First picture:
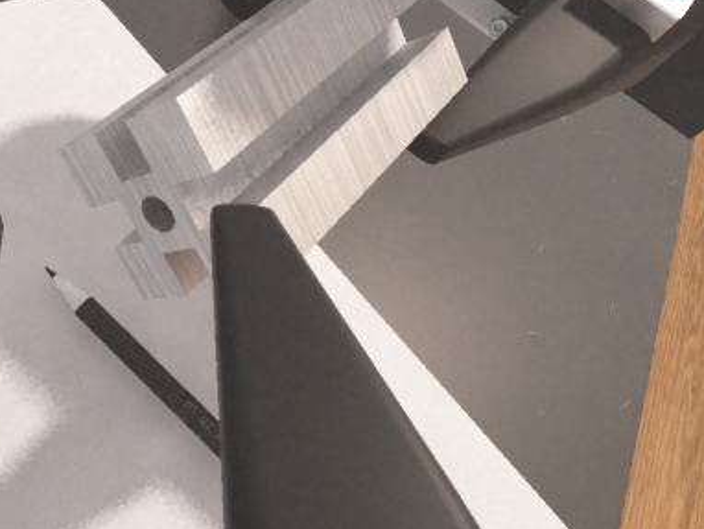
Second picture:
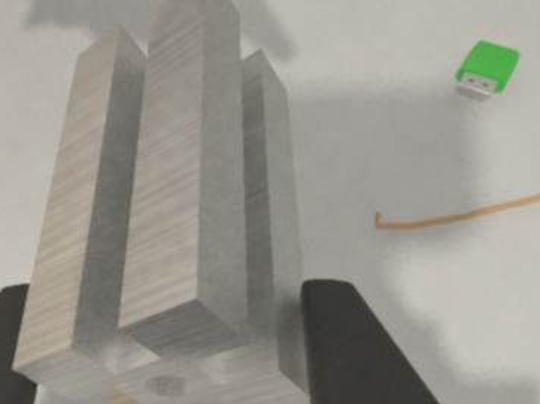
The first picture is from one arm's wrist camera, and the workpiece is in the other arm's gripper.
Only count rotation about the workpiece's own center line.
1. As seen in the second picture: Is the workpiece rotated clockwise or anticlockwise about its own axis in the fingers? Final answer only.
Anticlockwise

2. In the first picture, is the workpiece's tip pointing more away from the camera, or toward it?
Toward

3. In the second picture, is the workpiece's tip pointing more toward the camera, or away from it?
Away

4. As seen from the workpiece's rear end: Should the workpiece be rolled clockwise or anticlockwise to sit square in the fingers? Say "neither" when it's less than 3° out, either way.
Clockwise
